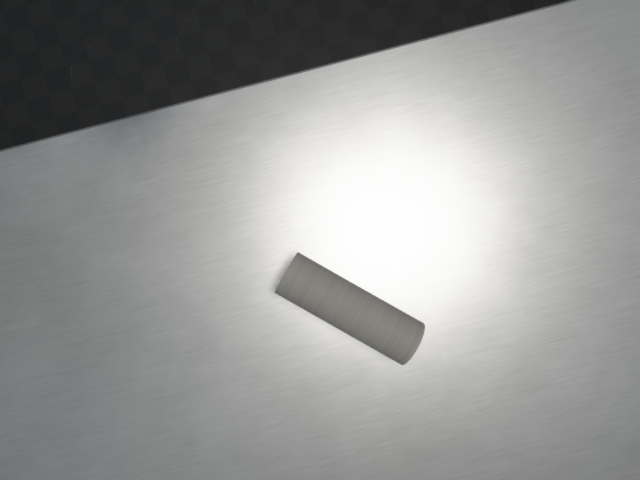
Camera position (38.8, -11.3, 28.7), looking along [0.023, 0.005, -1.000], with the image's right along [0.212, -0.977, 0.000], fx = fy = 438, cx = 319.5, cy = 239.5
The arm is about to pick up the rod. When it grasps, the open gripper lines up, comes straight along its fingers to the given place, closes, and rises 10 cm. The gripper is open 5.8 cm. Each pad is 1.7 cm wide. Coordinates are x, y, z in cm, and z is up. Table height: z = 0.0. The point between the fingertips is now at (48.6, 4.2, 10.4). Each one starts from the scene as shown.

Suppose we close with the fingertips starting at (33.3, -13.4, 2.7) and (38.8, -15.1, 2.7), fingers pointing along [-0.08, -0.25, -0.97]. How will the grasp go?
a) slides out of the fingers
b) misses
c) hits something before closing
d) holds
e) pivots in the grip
a

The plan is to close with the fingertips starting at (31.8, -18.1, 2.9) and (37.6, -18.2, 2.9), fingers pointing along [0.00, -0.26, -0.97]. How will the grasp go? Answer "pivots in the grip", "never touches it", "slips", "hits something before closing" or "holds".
slips

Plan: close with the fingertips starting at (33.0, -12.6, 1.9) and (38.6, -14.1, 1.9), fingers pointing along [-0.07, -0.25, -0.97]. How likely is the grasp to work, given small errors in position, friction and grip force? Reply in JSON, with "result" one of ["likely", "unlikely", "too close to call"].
{"result": "likely"}

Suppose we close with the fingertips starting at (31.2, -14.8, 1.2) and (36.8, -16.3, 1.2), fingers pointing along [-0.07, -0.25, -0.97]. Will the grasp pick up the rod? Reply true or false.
true

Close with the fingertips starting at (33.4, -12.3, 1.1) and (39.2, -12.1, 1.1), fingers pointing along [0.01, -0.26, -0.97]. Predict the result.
It's held firmly, and lifts cleanly.

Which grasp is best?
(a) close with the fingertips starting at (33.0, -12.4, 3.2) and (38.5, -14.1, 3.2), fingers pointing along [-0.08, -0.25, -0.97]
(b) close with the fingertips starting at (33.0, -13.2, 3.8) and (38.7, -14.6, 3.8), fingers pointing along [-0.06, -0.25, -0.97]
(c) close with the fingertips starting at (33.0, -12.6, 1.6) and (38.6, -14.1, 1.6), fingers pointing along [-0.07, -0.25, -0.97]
(c)

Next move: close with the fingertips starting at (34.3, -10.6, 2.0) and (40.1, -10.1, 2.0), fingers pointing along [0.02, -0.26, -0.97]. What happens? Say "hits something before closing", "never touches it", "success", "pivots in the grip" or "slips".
slips

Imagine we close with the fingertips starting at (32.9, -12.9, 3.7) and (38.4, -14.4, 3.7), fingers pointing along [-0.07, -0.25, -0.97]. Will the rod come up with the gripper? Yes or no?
No

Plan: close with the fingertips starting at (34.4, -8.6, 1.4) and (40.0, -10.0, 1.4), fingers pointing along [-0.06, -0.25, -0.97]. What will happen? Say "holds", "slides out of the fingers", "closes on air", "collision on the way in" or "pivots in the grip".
holds

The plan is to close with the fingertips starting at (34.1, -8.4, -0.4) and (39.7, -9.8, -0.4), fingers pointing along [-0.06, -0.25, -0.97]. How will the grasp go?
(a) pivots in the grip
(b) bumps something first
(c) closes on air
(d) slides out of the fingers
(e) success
b
